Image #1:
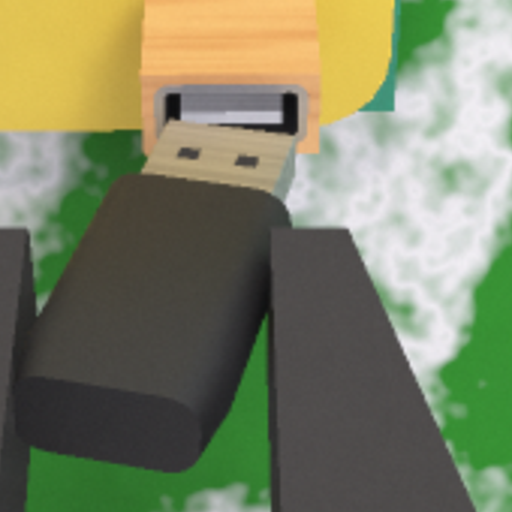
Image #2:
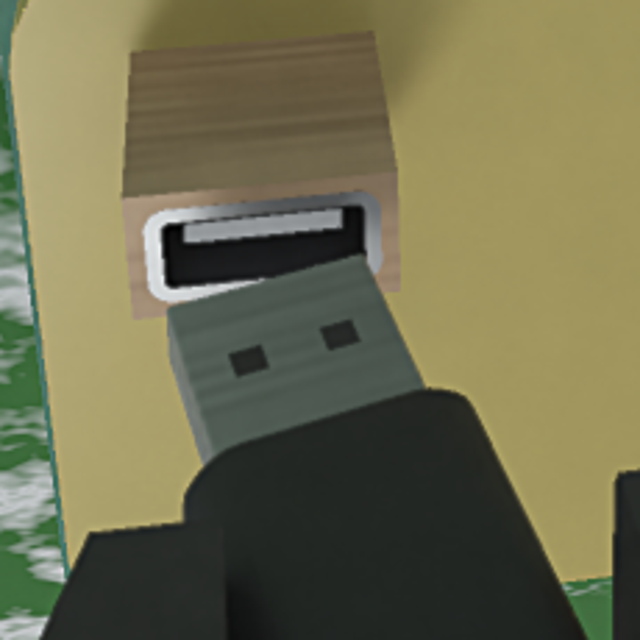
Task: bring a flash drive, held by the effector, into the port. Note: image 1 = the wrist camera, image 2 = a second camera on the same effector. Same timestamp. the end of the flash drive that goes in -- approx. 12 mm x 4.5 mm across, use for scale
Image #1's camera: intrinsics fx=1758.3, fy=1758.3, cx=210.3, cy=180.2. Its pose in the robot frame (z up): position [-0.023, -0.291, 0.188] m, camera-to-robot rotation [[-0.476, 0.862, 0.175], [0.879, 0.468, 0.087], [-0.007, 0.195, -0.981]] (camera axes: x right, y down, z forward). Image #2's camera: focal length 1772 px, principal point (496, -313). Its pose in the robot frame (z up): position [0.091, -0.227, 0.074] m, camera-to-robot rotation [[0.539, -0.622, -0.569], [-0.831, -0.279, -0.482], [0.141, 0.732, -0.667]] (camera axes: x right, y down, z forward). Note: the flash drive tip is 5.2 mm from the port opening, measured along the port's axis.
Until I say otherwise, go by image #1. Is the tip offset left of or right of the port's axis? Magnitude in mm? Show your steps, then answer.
Tip at (232, 147), port at (231, 115)
Gap along the axis ≈ 5.2 mm
Pushed straight in, it lands at (231, 114)
Its miss has a component of 0.5 px right
Scale that way ≈ 10.66 px/mm
Offset = 0.5 / 10.66 = 0.0 mm
Answer: 0.0 mm

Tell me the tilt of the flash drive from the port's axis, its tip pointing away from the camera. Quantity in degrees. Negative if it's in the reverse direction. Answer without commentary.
+5

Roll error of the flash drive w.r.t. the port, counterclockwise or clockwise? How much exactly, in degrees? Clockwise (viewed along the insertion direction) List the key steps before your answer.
Across its tip, its midline runs from (168, 138) to (296, 156)
Matched to the port, that would run from (168, 139) to (296, 155)
So it's rolled about 1° clockwise
Answer: Clockwise, 1°

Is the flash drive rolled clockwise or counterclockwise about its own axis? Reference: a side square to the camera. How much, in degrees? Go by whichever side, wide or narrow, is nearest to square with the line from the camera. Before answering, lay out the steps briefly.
Across its tip, its midline runs from (168, 138) to (296, 156)
Square to the camera, that would run from (172, 119) to (291, 174)
So it's rolled about 20° counterclockwise
Answer: Counterclockwise, 20°

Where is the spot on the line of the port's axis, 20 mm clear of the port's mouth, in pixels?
(232, 249)

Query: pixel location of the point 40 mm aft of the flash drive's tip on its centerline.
(106, 420)

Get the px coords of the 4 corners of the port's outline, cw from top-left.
(163, 93), (298, 92), (297, 136), (165, 137)

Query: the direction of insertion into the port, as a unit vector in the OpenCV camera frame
[0.00, -0.60, 0.80]

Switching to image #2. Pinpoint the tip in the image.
(267, 305)

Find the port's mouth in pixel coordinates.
(264, 246)

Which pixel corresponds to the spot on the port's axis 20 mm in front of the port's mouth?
(279, 502)

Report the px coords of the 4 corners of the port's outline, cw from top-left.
(159, 223), (364, 202), (367, 268), (164, 289)

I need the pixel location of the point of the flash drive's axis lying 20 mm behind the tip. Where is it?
(379, 590)

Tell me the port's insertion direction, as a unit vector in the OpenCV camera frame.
[-0.16, -0.37, 0.92]

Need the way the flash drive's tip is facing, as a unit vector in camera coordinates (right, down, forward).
[-0.38, -0.42, 0.82]

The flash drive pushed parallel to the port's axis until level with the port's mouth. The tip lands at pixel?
(264, 246)
